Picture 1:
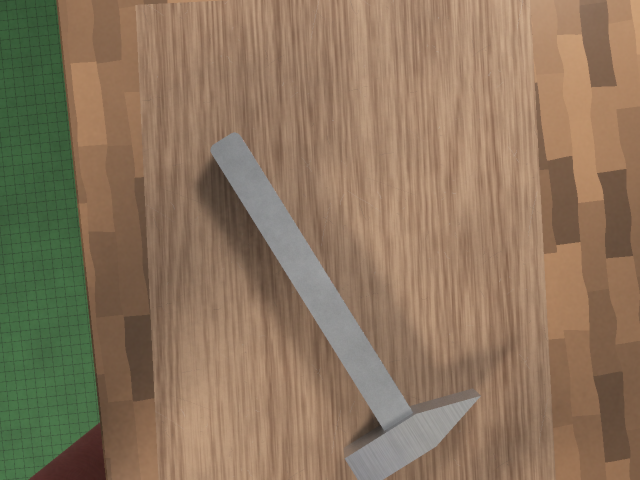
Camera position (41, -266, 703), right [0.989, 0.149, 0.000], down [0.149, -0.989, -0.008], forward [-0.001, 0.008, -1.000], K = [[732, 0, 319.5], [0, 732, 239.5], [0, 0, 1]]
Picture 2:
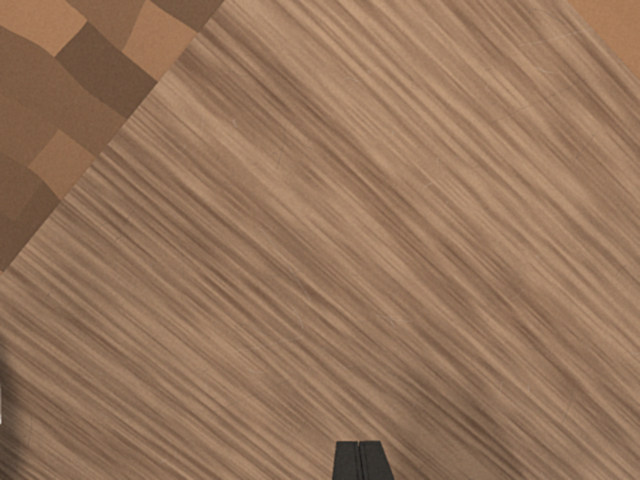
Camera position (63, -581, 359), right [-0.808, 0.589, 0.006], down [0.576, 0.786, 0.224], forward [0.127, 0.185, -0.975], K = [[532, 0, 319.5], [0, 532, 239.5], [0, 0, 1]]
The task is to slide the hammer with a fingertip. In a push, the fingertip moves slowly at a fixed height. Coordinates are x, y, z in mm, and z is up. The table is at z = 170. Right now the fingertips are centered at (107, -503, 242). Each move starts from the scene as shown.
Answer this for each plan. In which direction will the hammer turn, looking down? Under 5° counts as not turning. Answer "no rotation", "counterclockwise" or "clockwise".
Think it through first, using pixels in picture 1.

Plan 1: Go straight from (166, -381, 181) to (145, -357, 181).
Center of mass: (391, 417)
Path: (468, 432) to (445, 395)
Looking along the push, its line passes 41 mm right of the center of mass.
Pushing on the right turns it counterclockwise.
Answer: counterclockwise

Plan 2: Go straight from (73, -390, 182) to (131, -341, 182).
Center of mass: (391, 417)
Path: (338, 426) to (428, 369)
Looking along the push, its line passes 14 mm left of the center of mass.
Pushing on the left turns it clockwise.
Answer: clockwise
